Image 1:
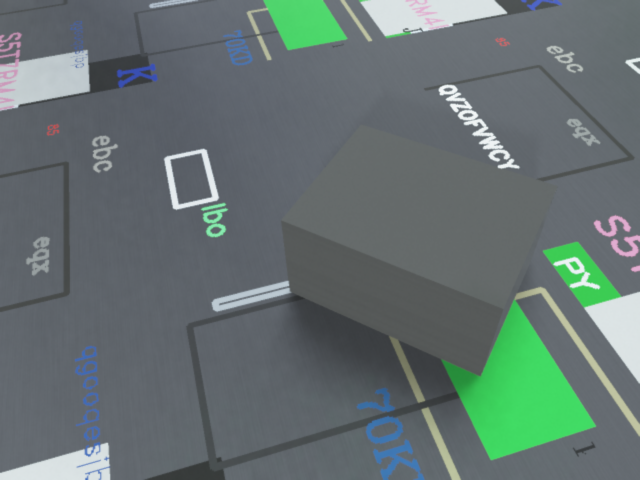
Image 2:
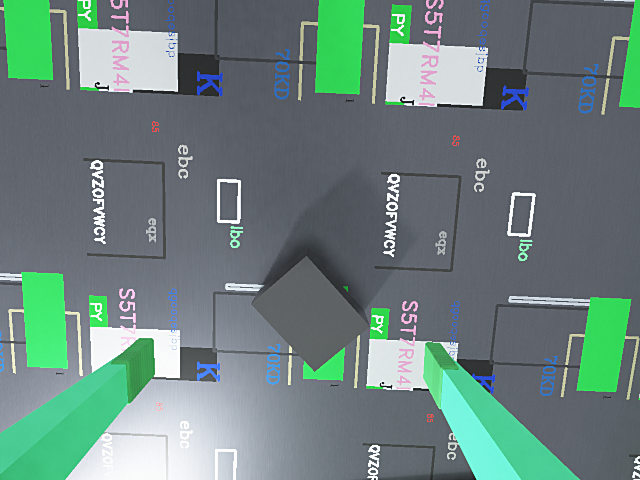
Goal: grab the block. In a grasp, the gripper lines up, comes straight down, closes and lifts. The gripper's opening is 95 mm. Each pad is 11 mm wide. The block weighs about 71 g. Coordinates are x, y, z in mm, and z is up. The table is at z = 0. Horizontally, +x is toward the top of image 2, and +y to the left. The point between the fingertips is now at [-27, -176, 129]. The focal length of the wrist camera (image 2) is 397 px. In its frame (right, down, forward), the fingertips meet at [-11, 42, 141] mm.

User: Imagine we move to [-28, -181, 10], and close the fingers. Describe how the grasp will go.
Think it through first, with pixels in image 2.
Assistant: Open fingertips: [238, 278] and [384, 280]
Their height above the table: 10 mm
Way in: clear.
The fingers overlap it by 20 mm from their tips.
They meet a corner or a slope.
That's too steep for friction to hold.
Answer: It slips out as the fingers close.

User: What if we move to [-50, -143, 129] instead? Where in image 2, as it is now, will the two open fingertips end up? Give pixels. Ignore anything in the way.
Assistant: [68, 417] and [330, 421]

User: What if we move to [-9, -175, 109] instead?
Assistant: [171, 291] and [411, 295]

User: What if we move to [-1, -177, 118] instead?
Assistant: [165, 277] and [421, 281]

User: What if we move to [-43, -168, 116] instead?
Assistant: [149, 381] and [391, 385]

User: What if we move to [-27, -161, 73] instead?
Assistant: [172, 307] and [364, 310]

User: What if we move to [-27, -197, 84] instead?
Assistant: [240, 314] and [444, 317]

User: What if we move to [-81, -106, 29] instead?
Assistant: [115, 368] and [267, 371]
